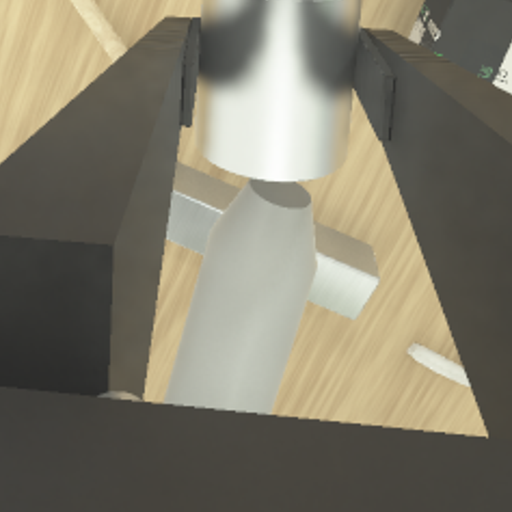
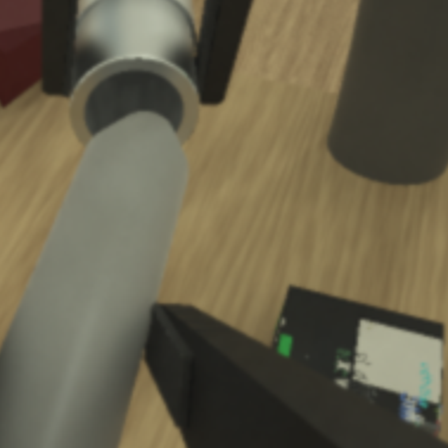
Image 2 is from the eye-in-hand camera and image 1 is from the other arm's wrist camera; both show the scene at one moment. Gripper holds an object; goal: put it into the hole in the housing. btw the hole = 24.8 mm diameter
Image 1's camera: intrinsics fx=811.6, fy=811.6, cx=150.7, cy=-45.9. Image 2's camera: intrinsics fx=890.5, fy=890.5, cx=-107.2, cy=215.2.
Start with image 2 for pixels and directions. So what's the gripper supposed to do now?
Tilt the object's back end 11 degrees right, pivoting on its tip. Move the object 2.9 mm left. Then slide it straight in.
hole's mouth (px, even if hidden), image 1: (270, 145)
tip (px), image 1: (280, 190)
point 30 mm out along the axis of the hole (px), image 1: (261, 268)
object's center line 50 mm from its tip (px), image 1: (224, 378)
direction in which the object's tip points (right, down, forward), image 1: [0.22, -0.95, -0.24]
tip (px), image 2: (145, 135)
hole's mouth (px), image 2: (133, 112)
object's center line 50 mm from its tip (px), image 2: (102, 261)
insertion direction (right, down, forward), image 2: [0.20, -0.61, 0.77]
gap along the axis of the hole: 10.4 mm
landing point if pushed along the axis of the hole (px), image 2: (144, 113)
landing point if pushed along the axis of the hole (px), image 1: (283, 146)
